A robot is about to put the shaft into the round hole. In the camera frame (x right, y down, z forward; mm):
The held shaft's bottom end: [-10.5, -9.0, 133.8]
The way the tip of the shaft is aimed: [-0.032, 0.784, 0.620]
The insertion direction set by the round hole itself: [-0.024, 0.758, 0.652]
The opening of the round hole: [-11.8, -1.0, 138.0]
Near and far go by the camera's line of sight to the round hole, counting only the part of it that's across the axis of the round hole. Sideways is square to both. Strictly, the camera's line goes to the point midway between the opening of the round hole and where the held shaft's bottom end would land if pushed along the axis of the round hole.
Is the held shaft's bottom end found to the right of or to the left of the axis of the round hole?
right
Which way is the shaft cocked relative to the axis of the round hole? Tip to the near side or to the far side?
near side
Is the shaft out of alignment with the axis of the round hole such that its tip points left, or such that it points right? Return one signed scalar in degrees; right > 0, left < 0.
-1
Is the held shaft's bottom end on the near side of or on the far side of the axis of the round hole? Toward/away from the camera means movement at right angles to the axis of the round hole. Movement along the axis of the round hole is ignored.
far side
